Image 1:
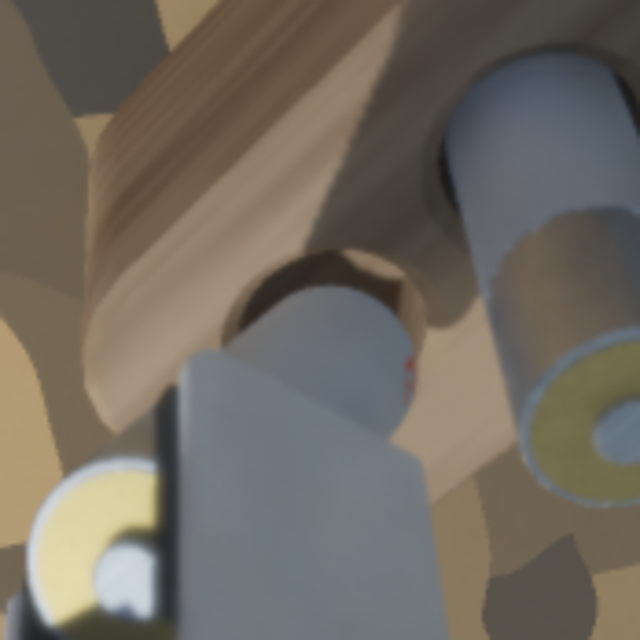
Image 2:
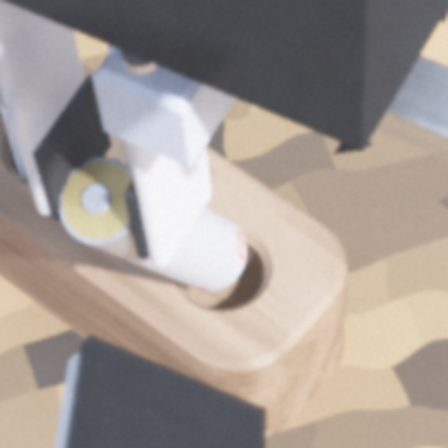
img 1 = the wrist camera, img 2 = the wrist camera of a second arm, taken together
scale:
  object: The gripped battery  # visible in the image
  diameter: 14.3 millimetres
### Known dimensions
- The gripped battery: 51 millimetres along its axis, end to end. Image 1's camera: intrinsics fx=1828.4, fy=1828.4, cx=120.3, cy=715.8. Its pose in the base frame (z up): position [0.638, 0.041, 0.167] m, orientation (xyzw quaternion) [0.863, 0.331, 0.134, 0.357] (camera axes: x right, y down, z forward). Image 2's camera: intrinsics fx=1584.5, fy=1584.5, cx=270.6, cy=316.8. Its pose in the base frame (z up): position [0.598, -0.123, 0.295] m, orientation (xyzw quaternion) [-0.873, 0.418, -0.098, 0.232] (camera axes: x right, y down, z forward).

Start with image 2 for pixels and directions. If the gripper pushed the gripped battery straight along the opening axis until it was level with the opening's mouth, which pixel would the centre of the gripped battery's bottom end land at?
(213, 272)
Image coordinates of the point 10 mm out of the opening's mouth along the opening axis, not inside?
(219, 241)
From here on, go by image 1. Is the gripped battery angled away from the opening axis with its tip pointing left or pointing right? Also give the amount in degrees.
Right, 15 deg
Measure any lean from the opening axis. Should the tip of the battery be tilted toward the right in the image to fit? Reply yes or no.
no
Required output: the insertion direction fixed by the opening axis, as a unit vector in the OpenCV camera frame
[0.01, -0.71, 0.71]
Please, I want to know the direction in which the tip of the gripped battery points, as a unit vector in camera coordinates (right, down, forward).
[0.33, -0.40, 0.85]
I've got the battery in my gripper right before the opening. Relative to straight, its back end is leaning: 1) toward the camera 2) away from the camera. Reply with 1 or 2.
1
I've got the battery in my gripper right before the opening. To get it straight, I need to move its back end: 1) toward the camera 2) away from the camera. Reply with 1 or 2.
2
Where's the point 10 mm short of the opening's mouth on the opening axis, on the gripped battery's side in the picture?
(343, 412)
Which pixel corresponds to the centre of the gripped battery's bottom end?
(332, 372)
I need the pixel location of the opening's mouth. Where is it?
(333, 343)
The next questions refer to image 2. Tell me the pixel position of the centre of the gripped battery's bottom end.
(211, 253)
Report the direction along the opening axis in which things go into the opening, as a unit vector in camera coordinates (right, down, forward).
[0.02, 0.49, 0.87]
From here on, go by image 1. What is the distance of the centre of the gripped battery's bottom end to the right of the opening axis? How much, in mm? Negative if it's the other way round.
0
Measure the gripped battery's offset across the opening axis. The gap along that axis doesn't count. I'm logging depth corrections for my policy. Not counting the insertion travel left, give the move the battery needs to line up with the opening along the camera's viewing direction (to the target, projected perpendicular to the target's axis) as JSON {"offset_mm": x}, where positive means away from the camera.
{"offset_mm": 2}
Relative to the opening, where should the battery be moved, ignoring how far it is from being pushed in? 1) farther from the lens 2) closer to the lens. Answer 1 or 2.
1
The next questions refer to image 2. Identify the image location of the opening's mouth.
(222, 268)
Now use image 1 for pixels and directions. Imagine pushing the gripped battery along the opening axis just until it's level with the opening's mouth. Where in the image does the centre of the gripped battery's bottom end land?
(326, 325)
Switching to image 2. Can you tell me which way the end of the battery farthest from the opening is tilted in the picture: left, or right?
Left
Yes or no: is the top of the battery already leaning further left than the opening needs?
yes
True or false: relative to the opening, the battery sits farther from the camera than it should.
False
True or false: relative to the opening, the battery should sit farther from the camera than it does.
True
